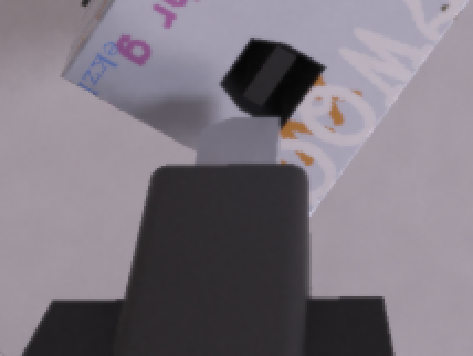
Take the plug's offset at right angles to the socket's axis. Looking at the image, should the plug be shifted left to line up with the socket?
No
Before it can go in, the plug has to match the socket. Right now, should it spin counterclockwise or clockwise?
clockwise
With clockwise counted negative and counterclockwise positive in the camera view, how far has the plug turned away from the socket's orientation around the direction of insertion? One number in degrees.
+33°
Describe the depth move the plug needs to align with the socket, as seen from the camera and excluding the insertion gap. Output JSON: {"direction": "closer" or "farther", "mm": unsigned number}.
{"direction": "closer", "mm": 4}
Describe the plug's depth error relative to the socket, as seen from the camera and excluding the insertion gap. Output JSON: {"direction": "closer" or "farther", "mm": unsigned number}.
{"direction": "farther", "mm": 4}
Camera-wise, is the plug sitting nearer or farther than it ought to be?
farther
